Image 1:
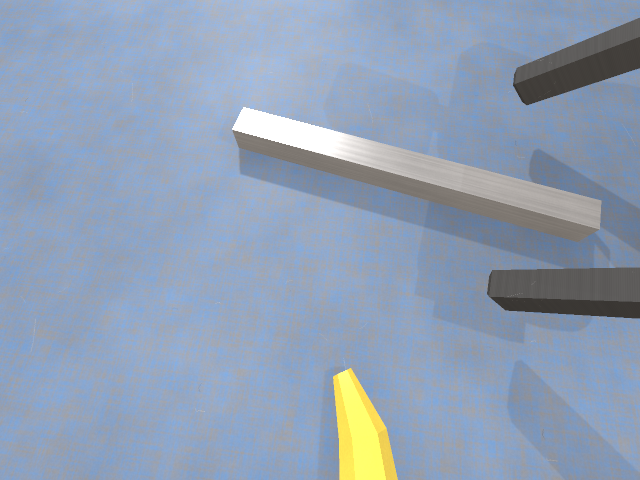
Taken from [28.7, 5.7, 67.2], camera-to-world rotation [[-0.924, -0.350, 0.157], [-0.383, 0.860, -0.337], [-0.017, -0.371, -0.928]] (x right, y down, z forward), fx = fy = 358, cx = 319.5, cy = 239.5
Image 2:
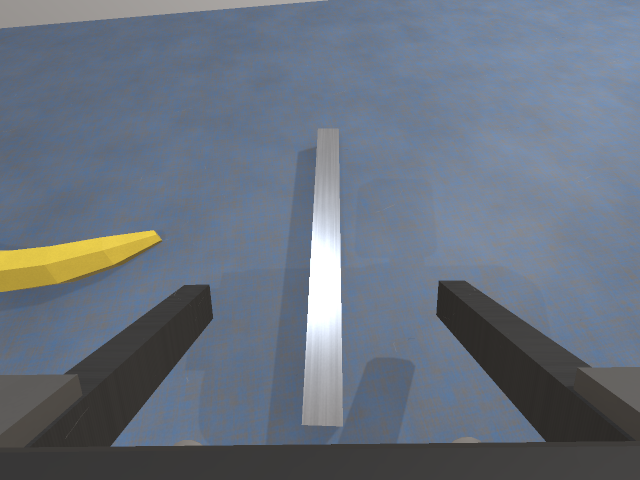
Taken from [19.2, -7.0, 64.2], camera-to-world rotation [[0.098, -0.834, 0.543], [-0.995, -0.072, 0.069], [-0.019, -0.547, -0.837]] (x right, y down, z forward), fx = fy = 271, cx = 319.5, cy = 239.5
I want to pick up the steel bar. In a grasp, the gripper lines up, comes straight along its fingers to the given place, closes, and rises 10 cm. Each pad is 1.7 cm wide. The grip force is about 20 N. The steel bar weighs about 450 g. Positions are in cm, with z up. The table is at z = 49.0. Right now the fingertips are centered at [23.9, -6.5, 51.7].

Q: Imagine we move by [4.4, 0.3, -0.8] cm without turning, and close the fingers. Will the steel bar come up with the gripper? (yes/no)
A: yes

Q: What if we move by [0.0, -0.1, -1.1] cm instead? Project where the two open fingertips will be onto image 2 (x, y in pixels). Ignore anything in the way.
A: [221, 307] and [430, 304]

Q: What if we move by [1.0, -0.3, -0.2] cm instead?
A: [225, 283] and [438, 280]
